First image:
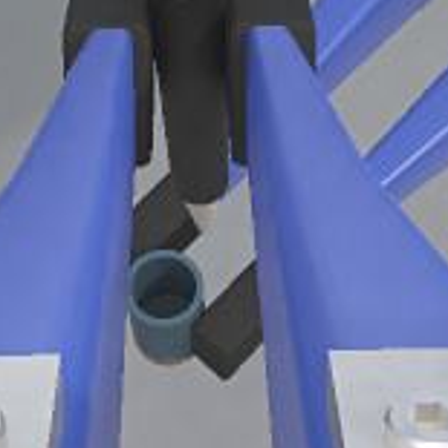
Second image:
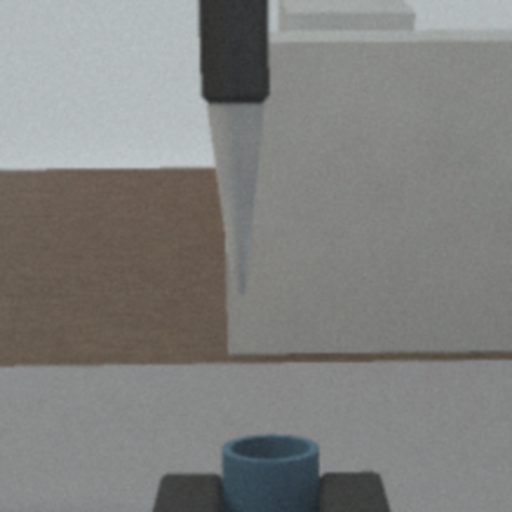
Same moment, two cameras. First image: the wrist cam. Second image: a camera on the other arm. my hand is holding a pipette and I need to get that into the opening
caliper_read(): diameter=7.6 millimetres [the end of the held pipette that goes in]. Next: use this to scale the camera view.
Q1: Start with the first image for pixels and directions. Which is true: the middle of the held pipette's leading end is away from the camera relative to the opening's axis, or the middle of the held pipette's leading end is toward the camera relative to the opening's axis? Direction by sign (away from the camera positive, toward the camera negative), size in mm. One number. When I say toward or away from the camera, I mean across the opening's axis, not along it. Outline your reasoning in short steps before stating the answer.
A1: The first image: tip at (204, 230), opening at (163, 287)
The second image: tip at (239, 294), opening at (270, 447)
Let g be the gap along the axis, d the offset away from the first image's camera, and s the offset to the right in the first image
s ≈ 8.0 mm
In the first image it looks 8.8 mm out along the axis: 0.3 g + 0.95 d - 0.05 s = 8.8
In the second image it looks 21.2 mm out along the axis: 0.96 g - 0.19 d - 0.21 s = 21.2
Solving: g = 24.2 mm, d = 2.0 mm
Answer: 2.0

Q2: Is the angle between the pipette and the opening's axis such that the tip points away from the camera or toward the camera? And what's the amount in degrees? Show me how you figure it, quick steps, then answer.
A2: Tip at (204, 230)
50 mm back along its center line: (195, 116)
If it were straight, that would be at (200, 110)
The difference has a component of 5.7 px toward the camera
At about 6.5 px/mm, that's 5.7 / 6.5 = 0.9 mm
Its rear end leans asin(0.9 / 50) = 1° that way, so its tip points away from the camera
Answer: Away, 1 degree

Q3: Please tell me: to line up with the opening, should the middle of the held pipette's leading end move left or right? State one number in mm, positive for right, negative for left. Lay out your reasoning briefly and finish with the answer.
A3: Tip at (204, 230), opening at (163, 287)
Gap along the axis ≈ 24.3 mm
Pushed straight in, it lands at (205, 274)
Its miss has a component of 42.7 px right
Scale that way ≈ 5.34 px/mm
Offset = 42.7 / 5.34 = 8.0 mm
Answer: -8.0

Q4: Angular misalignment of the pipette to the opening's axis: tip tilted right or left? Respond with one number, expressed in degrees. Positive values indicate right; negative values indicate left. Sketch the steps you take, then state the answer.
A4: Tip at (204, 230)
50 mm back along its center line: (195, 116)
If it were straight, that would be at (200, 110)
The difference has a component of 5.8 px left
At about 7.17 px/mm, that's 5.8 / 7.17 = 0.8 mm
Its rear end leans asin(0.8 / 50) = 1° that way, so its tip points right
Answer: 1

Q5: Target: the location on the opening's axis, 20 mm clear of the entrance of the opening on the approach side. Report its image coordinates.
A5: (159, 253)

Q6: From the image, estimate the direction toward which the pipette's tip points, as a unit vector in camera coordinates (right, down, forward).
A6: [0.03, 0.43, 0.90]

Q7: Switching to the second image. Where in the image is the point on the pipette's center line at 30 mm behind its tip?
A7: (234, 58)

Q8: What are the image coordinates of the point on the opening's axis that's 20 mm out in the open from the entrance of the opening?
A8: (268, 316)

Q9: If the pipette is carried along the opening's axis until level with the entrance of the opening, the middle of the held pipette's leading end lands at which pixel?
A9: (243, 461)

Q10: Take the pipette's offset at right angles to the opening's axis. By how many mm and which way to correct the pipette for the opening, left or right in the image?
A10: 4.1 mm right

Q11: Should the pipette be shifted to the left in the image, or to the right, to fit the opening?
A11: It should be shifted to the right.
